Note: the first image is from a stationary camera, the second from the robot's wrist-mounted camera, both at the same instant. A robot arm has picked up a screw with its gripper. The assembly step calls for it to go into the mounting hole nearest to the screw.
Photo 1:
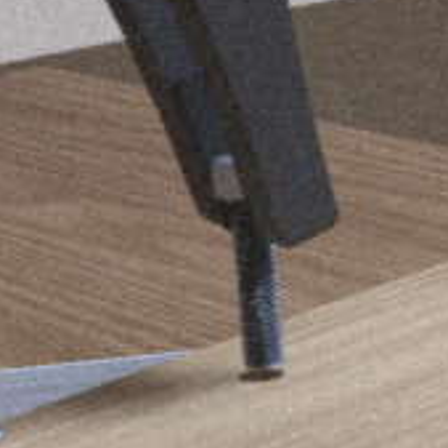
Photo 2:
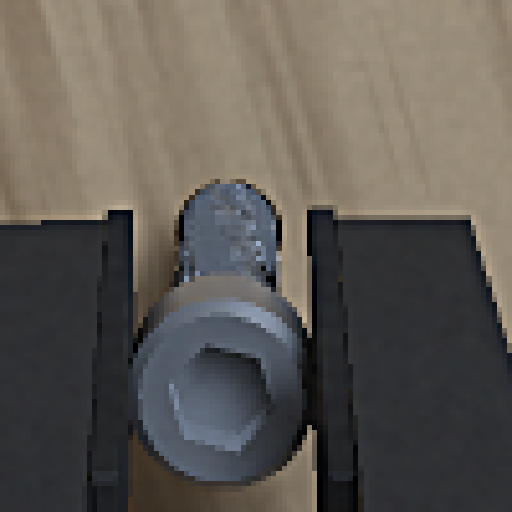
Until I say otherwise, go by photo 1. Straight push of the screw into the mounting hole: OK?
Yes. It's lined up and straight, so push it straight in.
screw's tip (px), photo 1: (264, 365)
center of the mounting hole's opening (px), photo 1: (261, 375)
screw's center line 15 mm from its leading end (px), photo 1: (252, 236)
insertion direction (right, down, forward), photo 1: [0.11, 0.96, 0.25]
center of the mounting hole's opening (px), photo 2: (229, 234)
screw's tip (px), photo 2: (228, 230)
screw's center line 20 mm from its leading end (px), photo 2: (222, 366)
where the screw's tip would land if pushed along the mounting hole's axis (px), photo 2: (228, 223)
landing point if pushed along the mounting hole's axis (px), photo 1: (265, 374)
